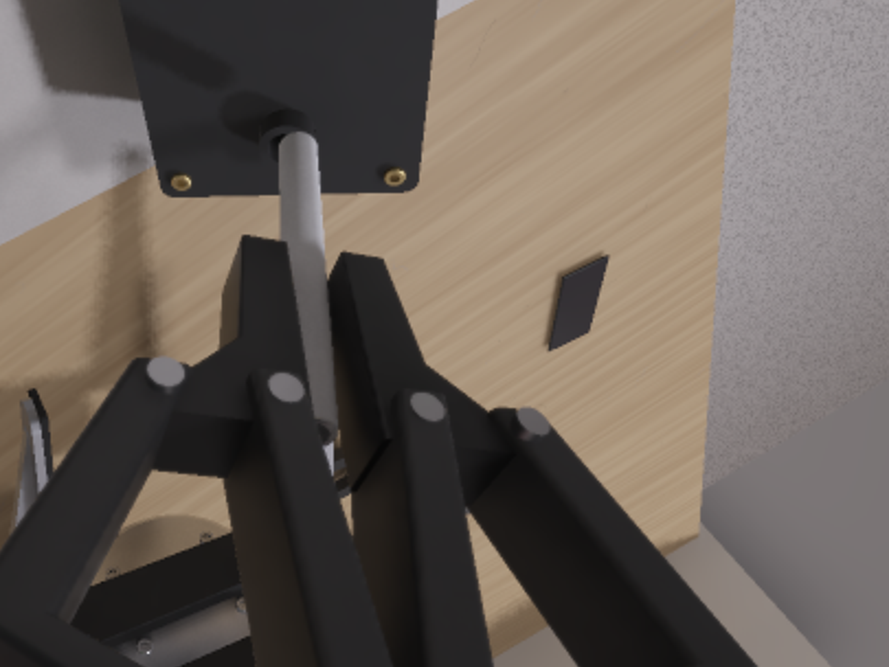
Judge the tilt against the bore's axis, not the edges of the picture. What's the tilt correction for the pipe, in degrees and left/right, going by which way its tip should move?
3° right
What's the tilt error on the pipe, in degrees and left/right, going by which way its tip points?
3° left
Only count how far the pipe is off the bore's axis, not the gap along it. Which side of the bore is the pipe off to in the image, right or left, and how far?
Right, 2.3 mm
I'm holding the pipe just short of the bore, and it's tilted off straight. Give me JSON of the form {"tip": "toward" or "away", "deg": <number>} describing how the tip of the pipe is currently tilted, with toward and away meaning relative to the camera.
{"tip": "away", "deg": 5}
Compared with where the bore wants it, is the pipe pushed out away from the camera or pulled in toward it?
Pulled in
